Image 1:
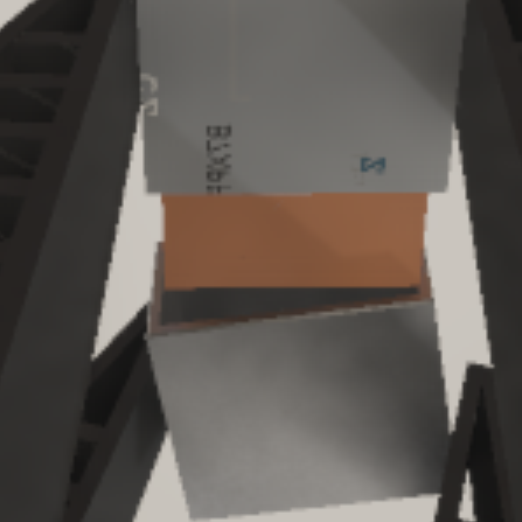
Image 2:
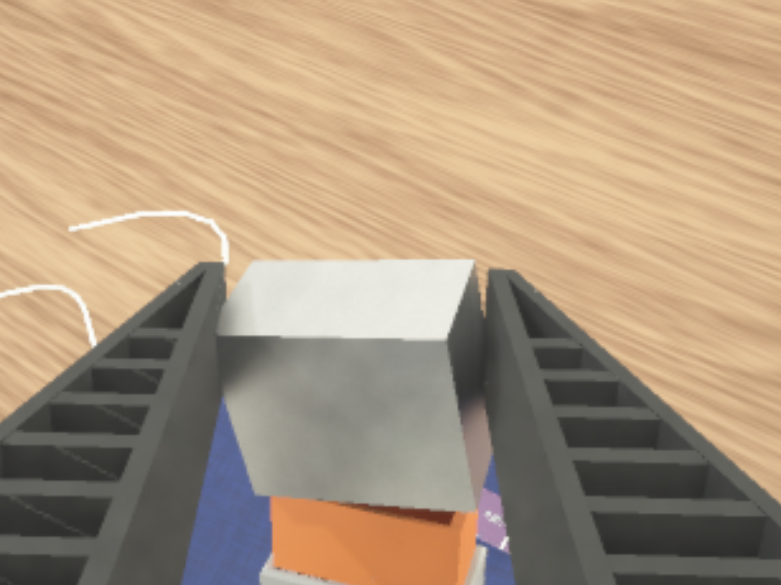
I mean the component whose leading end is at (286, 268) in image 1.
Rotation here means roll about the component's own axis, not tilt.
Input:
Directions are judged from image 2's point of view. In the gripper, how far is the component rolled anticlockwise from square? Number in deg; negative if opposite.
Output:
-16
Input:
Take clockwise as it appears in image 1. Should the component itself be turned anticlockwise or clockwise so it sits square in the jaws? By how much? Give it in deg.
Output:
16 deg clockwise
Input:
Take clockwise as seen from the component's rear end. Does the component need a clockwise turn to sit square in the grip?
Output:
no
